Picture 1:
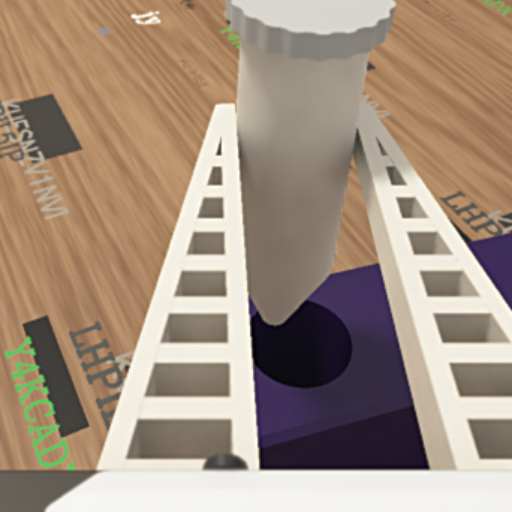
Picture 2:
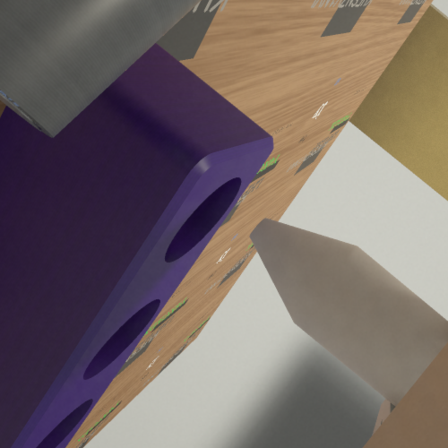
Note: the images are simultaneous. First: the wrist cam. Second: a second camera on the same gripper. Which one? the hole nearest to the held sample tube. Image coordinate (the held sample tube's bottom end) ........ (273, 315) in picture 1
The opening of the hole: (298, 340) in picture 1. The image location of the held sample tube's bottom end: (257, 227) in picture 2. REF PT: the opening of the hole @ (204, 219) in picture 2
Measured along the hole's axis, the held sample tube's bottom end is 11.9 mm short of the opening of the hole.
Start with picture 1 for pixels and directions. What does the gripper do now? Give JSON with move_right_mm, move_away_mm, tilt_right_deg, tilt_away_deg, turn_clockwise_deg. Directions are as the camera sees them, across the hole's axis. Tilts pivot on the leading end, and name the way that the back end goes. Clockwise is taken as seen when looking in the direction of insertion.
{"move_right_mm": 6.9, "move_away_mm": 2.7, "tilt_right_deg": -1, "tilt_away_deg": 0, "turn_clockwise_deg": 0}
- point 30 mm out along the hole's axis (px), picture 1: (308, 260)
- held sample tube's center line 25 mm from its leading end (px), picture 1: (281, 244)
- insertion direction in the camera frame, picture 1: [-0.01, 0.83, 0.56]
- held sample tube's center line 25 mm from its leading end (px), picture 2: (334, 290)
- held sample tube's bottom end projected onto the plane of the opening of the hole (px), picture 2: (220, 197)
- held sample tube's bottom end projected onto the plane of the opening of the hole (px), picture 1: (271, 345)

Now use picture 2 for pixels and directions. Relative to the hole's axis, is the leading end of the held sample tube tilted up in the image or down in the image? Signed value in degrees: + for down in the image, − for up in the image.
-1

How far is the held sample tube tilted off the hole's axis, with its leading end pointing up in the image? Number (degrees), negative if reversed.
1
